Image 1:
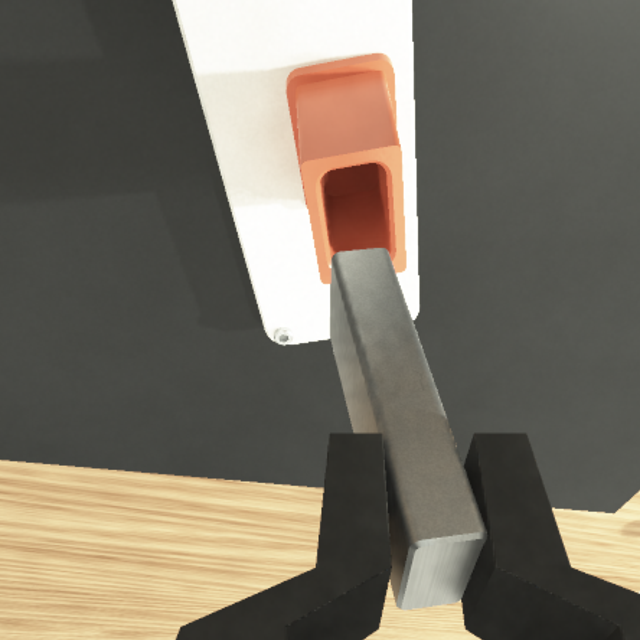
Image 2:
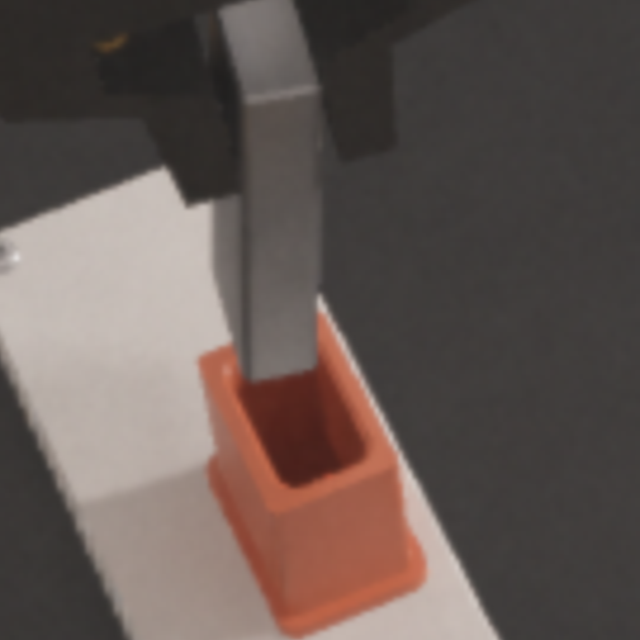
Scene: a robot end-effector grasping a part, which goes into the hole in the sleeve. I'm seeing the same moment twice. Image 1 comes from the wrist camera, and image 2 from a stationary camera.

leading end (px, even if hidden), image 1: (357, 294)
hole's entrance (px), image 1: (357, 221)
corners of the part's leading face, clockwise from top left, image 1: (333, 253), (385, 248), (377, 330), (331, 335)
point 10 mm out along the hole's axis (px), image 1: (361, 251)
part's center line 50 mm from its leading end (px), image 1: (419, 508)
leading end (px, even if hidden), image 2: (264, 319)
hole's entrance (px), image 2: (296, 409)
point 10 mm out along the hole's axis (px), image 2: (290, 371)
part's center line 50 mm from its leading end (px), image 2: (264, 92)
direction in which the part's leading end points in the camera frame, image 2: [-0.07, 0.62, 0.78]
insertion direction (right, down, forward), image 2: [0.02, 0.58, 0.81]
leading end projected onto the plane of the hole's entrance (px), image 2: (280, 410)
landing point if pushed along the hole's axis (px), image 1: (347, 219)

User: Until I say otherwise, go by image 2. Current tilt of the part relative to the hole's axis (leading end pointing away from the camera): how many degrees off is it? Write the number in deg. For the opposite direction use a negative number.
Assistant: -1

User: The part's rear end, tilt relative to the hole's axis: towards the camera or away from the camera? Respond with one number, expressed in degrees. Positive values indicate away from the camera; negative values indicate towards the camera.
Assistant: 1

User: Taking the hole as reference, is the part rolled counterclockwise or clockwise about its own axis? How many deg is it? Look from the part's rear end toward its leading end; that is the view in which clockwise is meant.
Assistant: clockwise, 9 deg

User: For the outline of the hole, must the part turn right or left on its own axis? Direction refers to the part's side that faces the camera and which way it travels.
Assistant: right

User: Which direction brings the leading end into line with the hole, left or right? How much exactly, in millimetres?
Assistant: right, 2.2 mm

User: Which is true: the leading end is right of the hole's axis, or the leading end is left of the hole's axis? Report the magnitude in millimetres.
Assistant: left, 2.2 mm

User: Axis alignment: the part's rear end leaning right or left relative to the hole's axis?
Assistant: right

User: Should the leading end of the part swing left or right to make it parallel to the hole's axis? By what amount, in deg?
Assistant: right, 6 deg

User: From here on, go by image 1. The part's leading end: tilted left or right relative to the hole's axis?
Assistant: left

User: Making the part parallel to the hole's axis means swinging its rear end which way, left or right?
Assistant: left
